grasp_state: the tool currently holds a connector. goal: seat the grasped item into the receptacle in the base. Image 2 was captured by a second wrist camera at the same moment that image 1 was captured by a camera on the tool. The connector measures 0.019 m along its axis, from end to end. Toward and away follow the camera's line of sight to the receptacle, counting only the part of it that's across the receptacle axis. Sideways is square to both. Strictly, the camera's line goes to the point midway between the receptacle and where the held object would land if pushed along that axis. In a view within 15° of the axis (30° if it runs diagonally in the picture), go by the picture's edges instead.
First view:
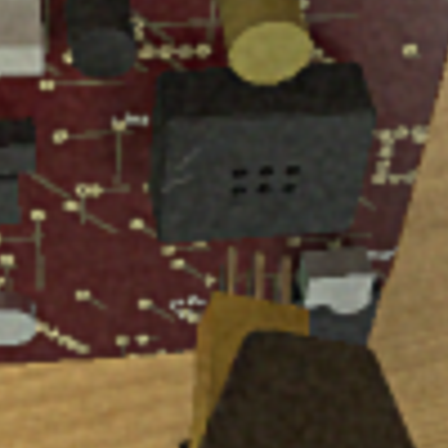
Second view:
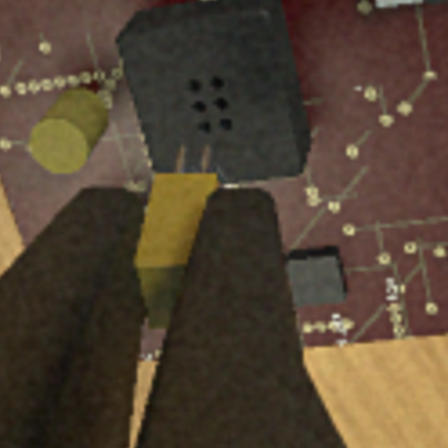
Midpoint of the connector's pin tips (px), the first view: (254,263)
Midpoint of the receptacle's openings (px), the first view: (264,181)
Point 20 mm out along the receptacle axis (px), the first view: (304,349)
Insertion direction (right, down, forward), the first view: [-0.18, -0.67, 0.72]
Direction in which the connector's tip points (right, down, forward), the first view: [0.01, -0.70, 0.71]
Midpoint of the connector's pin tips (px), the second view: (198,169)
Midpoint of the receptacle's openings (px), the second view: (210,105)
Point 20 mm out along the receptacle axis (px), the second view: (167,194)
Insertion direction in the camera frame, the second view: [0.08, -0.46, 0.89]
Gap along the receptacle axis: 9.9 mm
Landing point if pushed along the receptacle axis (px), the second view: (217,127)
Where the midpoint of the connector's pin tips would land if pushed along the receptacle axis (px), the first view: (236,183)

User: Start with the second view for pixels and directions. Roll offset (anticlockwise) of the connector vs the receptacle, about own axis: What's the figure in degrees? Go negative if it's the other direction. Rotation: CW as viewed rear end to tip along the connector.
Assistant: -11

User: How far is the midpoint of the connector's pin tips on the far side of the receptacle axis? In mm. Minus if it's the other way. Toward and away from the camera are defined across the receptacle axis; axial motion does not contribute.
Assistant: 2.1

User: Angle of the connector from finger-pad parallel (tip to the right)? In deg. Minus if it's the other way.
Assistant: 0

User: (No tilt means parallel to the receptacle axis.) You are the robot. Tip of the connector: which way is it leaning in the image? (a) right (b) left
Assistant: b

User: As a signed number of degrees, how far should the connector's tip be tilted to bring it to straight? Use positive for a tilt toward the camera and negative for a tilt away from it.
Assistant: -7°

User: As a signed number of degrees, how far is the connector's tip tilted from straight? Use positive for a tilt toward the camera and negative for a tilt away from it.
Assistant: +7°

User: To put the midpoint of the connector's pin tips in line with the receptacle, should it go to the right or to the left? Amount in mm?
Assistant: 1.7 mm left

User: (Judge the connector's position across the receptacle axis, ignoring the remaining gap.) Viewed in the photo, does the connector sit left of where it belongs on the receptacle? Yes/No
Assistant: No

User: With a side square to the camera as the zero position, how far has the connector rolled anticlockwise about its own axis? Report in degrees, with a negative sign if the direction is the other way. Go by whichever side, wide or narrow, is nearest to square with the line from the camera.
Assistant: 14

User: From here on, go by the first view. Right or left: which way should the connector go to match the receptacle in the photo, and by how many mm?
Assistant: Right, 2.7 mm

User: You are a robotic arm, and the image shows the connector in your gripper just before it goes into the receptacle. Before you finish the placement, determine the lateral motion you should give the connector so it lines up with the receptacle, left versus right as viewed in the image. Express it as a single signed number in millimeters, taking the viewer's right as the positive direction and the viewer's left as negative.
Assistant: +2.7 mm
